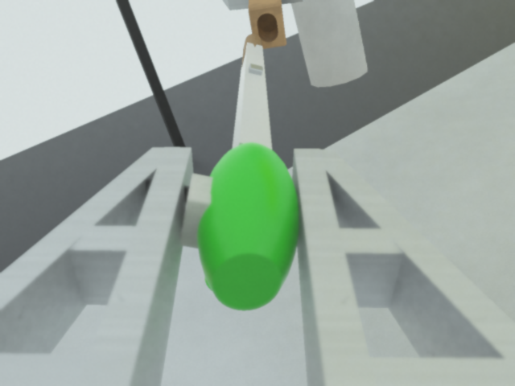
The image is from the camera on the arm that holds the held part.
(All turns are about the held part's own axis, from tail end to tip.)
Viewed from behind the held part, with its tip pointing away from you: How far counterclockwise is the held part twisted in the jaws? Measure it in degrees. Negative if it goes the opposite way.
-13
